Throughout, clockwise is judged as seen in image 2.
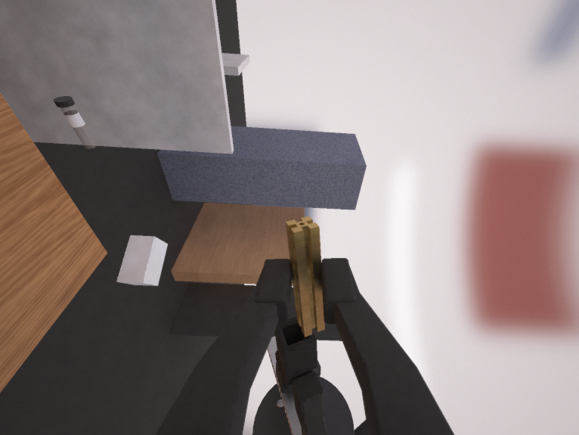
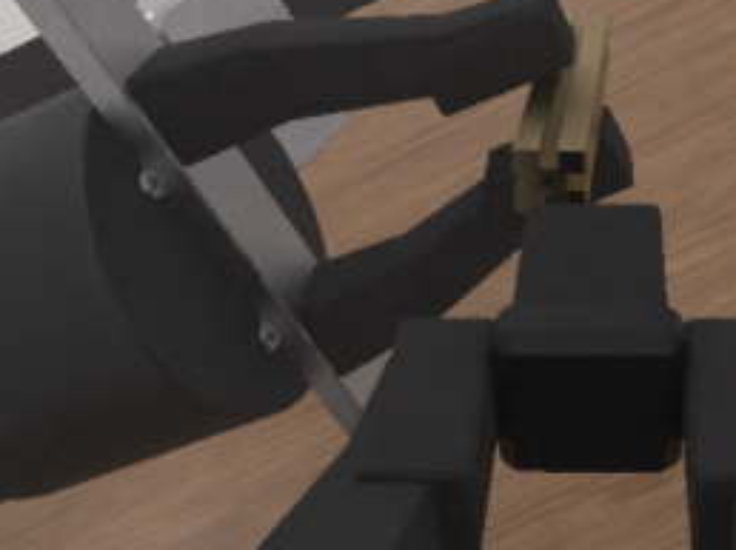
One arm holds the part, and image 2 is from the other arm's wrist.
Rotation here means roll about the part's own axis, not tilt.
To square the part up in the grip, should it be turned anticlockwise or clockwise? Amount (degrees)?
Anticlockwise, 23°
